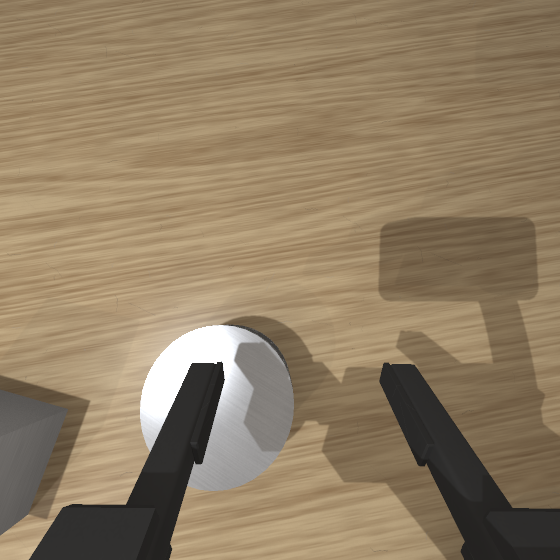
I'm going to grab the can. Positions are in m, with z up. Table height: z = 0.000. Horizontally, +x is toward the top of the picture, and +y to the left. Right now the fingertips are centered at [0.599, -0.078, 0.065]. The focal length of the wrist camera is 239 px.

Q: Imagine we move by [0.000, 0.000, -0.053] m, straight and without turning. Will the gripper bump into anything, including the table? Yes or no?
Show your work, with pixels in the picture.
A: Path of the gripper's tip: [302, 370] to [295, 355]
Height above the table: 0.065 m to 0.012 m
After 0.028 m, a finger hits the can at [235, 367].
Answer: Yes
